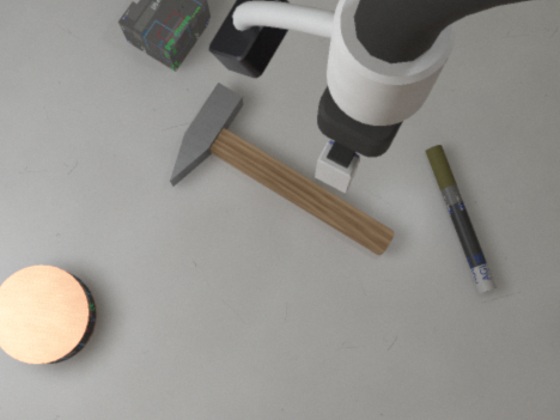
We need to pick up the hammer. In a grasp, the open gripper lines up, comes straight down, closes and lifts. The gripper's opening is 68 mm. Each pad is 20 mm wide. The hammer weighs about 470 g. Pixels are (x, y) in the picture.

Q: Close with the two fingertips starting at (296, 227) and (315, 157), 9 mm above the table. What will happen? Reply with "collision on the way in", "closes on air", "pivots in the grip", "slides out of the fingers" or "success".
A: pivots in the grip
